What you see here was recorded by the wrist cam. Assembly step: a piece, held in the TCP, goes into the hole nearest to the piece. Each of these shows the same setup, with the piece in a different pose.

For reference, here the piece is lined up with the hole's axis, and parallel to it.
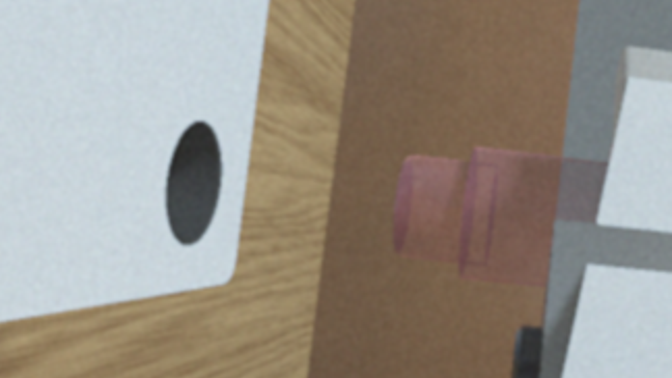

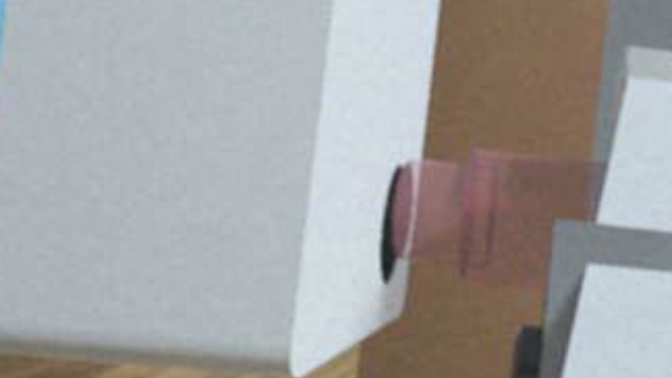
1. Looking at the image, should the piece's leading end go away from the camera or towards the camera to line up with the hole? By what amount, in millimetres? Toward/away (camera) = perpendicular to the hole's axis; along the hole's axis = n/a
1.3 mm away
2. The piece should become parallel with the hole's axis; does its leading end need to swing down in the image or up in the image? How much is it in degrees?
1° up
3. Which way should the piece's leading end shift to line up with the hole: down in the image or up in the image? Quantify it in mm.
2.0 mm down

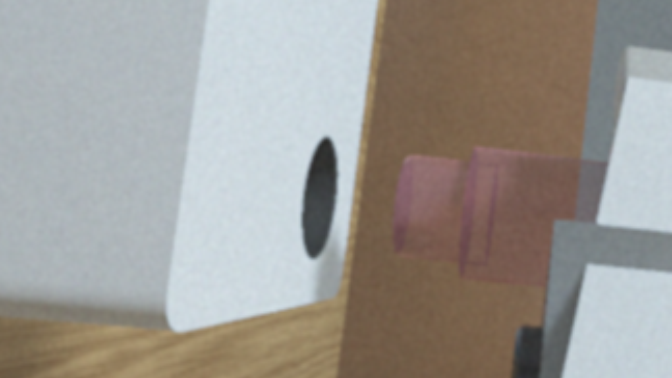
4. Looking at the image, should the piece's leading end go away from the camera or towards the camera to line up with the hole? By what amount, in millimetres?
0.1 mm towards
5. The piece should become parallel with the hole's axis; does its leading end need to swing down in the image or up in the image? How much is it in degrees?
0°
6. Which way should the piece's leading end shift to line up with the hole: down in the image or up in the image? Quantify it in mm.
0.1 mm down

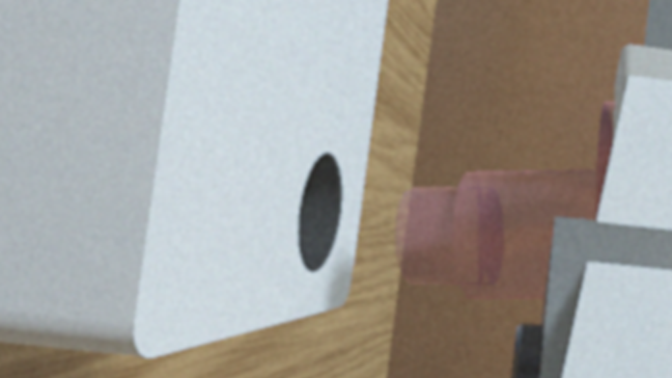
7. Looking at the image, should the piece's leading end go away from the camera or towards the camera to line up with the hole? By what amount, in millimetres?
4.0 mm towards
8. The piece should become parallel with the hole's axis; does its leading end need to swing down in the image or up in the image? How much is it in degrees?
7° up
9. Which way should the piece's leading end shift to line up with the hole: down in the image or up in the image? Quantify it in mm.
1.8 mm up

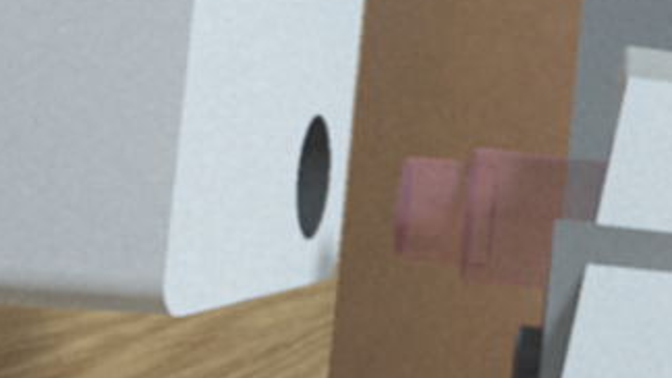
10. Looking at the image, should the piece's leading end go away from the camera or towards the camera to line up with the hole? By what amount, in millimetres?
1.0 mm towards
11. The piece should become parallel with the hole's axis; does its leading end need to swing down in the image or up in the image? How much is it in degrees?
1° down
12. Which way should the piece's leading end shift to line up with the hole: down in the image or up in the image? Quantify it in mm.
2.8 mm up

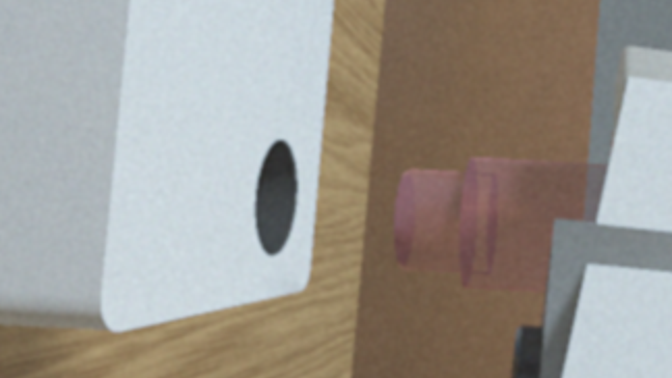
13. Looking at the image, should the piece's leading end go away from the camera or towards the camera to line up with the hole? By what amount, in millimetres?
4.5 mm away
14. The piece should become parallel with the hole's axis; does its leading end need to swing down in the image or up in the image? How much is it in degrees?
1° up
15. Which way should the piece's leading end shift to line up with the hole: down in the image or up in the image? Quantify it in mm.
1.6 mm up

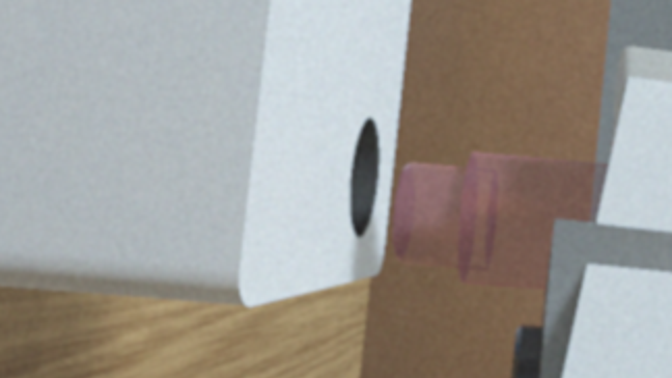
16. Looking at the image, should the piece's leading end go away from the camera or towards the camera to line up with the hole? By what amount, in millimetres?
0.6 mm away
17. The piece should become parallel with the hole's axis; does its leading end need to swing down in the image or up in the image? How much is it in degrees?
1° up
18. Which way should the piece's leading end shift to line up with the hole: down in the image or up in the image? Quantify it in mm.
4.1 mm up

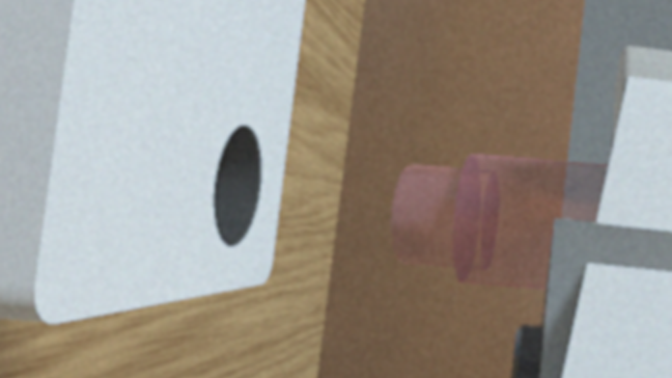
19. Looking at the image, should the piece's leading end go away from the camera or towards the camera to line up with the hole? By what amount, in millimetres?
1.5 mm towards
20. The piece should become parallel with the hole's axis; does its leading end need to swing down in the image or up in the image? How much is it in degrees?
2° up
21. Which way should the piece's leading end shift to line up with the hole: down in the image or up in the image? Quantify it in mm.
1.3 mm up
